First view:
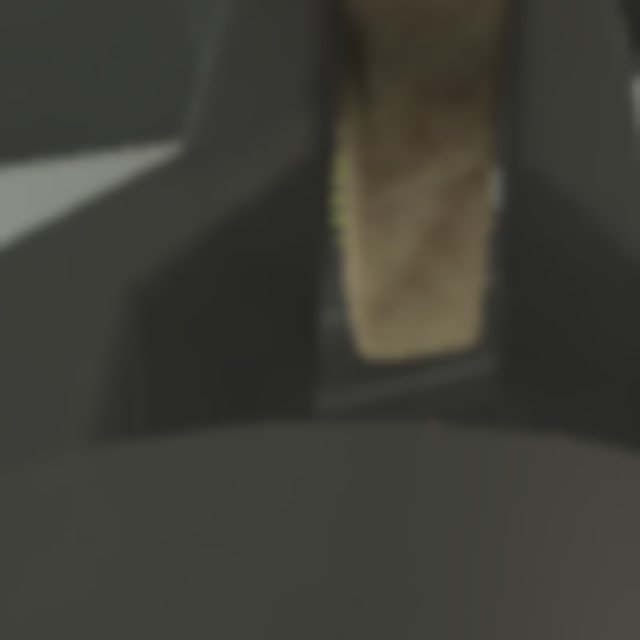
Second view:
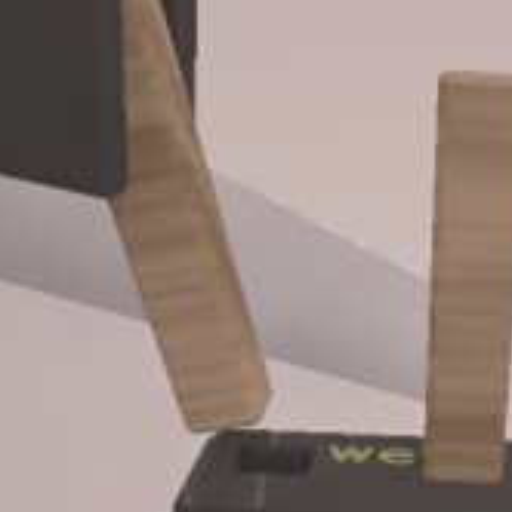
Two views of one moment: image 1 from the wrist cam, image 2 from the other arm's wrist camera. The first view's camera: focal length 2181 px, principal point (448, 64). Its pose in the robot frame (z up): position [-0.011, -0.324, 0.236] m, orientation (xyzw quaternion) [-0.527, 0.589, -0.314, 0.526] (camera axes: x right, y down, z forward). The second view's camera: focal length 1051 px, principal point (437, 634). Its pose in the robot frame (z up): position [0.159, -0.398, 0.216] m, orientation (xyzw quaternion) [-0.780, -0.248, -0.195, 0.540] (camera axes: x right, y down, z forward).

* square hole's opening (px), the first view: (414, 290)
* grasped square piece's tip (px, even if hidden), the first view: (410, 302)
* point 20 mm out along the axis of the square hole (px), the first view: (388, 108)
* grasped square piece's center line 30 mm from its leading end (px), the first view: (419, 83)
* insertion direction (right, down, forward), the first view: [0.08, 0.69, 0.72]
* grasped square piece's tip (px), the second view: (232, 415)
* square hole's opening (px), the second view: (272, 458)
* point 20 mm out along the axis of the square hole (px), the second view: (264, 270)
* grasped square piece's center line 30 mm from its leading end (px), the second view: (136, 114)
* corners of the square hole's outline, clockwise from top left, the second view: (239, 442), (316, 445), (308, 475), (225, 472)
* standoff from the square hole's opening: 4.4 mm
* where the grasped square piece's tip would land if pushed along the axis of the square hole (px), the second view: (234, 453)
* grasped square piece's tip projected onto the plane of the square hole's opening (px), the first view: (416, 339)
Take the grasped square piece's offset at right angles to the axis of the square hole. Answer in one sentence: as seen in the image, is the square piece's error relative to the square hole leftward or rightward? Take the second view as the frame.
Its error is leftward.
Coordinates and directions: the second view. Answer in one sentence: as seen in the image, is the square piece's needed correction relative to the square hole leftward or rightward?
Its needed correction is rightward.
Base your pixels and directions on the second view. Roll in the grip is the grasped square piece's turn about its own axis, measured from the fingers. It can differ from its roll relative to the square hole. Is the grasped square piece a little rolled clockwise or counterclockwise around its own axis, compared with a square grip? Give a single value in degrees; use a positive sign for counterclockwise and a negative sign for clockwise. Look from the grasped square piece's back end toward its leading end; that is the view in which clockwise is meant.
12.4
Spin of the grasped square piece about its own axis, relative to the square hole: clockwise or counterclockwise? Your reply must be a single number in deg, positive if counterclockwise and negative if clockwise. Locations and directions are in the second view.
-3.6
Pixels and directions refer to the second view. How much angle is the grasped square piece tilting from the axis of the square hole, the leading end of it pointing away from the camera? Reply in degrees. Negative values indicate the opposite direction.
0.9
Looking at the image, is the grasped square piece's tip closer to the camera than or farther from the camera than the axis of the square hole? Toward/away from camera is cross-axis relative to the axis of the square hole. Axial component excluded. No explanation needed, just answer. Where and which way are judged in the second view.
farther
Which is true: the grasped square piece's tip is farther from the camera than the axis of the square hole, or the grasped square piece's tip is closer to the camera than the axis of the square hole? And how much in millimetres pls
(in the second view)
farther, 1.7 mm
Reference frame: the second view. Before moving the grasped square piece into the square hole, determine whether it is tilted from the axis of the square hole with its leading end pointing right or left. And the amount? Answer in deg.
right, 13.4 deg
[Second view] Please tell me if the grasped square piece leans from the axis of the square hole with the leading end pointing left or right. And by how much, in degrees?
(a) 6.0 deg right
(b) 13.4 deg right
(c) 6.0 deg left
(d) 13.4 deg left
b
